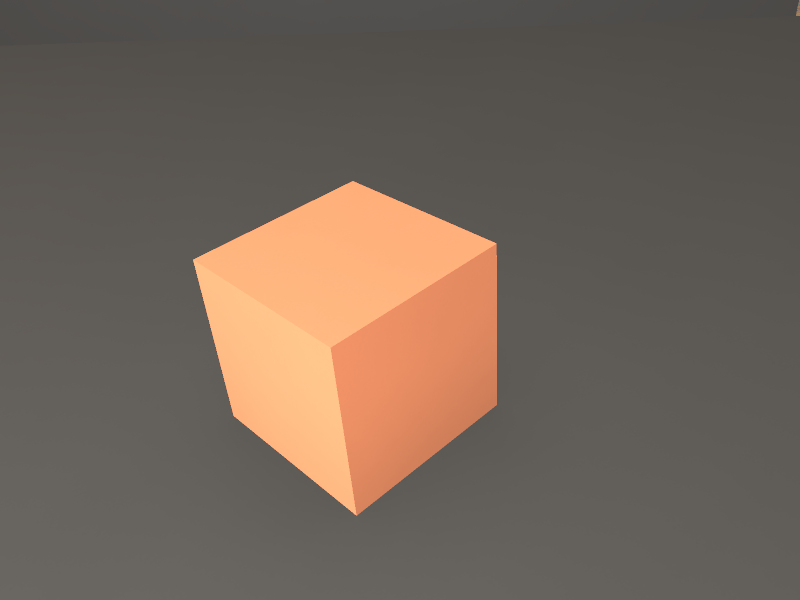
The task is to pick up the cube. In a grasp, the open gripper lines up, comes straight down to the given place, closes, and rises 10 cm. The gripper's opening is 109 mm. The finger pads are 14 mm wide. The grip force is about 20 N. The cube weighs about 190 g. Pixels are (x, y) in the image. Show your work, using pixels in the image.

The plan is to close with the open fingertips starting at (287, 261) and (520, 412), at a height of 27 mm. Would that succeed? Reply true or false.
Way in: clear.
The fingers overlap it by 33 mm from their tips.
Width at the pads: 60 mm
Once gripped, the pads press on it head-on.
Weight: about 190 g
Center of mass: (354, 336), 13 mm horizontally from the middle of where it's gripped
The pads can hold that.
Answer: true
